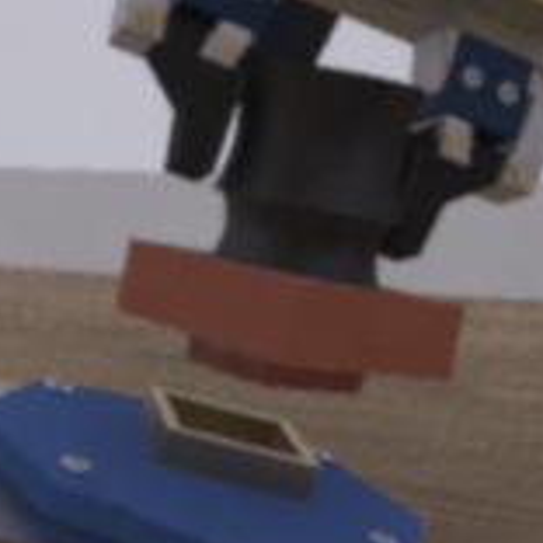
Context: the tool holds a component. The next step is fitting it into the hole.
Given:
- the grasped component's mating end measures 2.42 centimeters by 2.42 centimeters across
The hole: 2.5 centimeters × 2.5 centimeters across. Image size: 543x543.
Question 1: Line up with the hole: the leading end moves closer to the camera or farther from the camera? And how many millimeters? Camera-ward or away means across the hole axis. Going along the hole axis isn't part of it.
Can't tell exactly from this view: somewhere between 2 mm farther and 15 mm farther. A closer look or another angle would help.
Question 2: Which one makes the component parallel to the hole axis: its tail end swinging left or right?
right
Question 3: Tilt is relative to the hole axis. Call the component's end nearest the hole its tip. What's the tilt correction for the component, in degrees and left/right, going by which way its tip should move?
7° left
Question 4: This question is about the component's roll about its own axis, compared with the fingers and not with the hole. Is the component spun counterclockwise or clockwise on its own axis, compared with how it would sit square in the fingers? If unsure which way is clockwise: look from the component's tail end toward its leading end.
counterclockwise
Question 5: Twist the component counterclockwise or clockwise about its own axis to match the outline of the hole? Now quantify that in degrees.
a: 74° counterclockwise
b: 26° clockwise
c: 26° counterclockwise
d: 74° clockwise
b
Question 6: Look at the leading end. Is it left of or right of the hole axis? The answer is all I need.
right
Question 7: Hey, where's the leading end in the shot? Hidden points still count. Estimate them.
[272, 378]
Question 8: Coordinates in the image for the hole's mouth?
[232, 424]
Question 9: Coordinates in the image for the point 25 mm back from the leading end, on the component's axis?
[297, 249]
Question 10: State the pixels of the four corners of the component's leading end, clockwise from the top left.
[188, 360], [280, 370], [356, 395], [263, 386]
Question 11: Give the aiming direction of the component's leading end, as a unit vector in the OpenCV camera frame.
[-0.19, 0.98, -0.06]
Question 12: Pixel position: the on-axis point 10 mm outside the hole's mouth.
[247, 377]
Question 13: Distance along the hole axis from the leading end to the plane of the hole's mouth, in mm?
12 mm
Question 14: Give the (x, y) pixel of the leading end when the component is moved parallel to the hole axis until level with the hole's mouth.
[251, 437]
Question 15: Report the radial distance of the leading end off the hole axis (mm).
7
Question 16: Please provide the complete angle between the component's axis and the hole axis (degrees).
8
